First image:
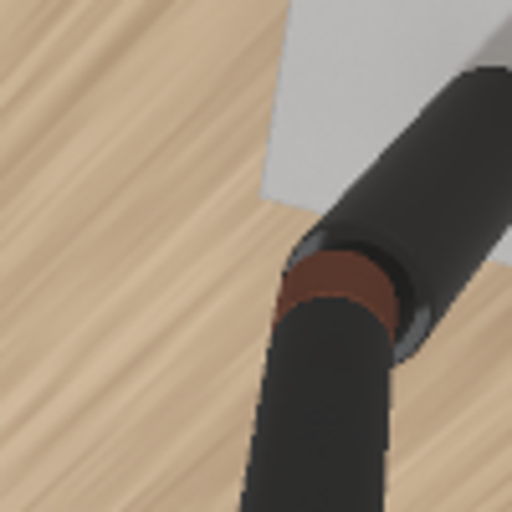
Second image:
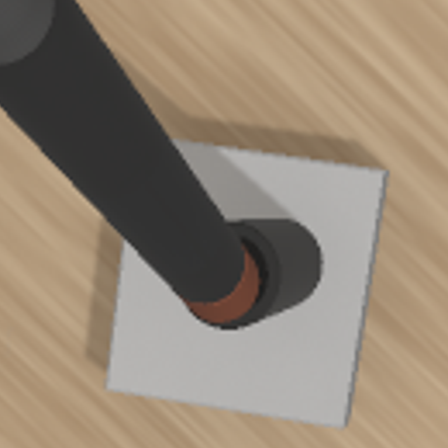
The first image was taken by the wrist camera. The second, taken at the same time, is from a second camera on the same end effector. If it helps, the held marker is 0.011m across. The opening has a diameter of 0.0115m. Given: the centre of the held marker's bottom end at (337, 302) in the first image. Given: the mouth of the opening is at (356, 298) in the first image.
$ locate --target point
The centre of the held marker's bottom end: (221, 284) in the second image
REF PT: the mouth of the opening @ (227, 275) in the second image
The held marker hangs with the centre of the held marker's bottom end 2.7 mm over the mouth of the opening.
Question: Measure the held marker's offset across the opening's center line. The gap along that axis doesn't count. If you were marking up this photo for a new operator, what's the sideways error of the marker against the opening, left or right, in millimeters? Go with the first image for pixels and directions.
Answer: Left, 1.1 mm
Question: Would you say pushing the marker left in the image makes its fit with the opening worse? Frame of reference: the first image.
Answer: Yes
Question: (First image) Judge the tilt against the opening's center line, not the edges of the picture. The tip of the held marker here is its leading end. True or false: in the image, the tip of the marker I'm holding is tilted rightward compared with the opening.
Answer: False
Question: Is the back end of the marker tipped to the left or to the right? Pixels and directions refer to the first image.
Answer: right
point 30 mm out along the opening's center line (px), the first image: (252, 423)
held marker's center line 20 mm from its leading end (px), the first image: (326, 385)
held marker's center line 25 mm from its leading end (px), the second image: (186, 240)
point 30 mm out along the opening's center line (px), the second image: (188, 284)
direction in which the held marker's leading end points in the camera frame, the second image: [0.18, 0.00, 0.98]
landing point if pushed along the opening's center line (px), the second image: (224, 283)
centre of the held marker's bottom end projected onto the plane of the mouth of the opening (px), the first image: (345, 292)
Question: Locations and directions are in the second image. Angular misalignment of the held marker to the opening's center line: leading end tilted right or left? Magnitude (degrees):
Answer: 1° right
